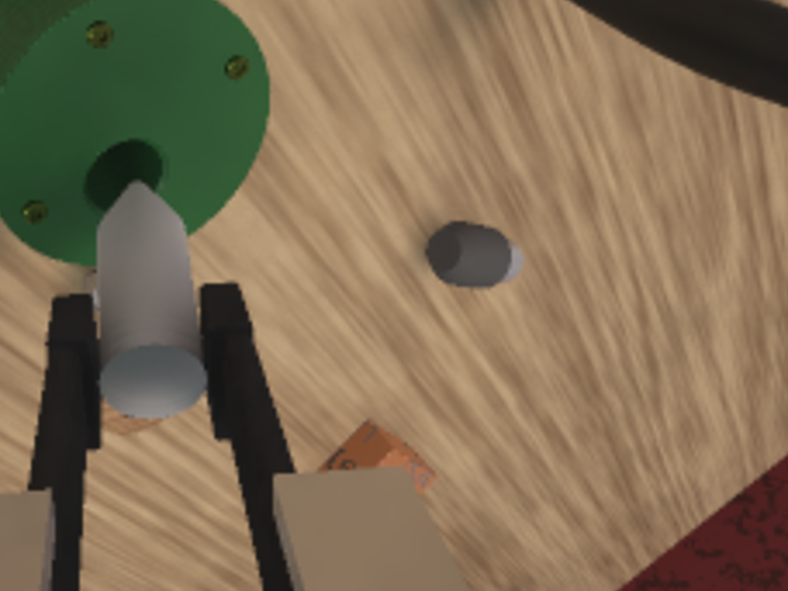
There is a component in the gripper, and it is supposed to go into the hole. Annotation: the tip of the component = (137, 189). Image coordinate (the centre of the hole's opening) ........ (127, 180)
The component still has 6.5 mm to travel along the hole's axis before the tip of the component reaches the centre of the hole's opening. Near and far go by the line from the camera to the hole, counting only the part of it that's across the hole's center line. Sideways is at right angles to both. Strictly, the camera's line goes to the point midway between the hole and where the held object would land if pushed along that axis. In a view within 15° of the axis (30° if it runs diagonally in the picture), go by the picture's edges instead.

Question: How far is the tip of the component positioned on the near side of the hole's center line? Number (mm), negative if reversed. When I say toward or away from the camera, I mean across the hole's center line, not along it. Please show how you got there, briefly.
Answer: Tip at (137, 189), hole at (127, 180)
Gap along the axis ≈ 6.5 mm
Pushed straight in, it lands at (127, 177)
Its miss has a component of 2.5 px to the near side
Scale that way ≈ 3.09 px/mm
Offset = 2.5 / 3.09 = 0.8 mm
=> 0.8
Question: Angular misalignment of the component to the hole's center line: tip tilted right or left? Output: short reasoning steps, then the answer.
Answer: Tip at (137, 189)
50 mm back along its center line: (149, 333)
If it were straight, that would be at (236, 312)
The difference has a component of 80.7 px left
At about 4.94 px/mm, that's 80.7 / 4.94 = 16.3 mm
Its tail end leans asin(16.3 / 50) = 19° that way, so its tip points right
=> right
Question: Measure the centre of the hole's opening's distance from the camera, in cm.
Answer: 22.7 cm
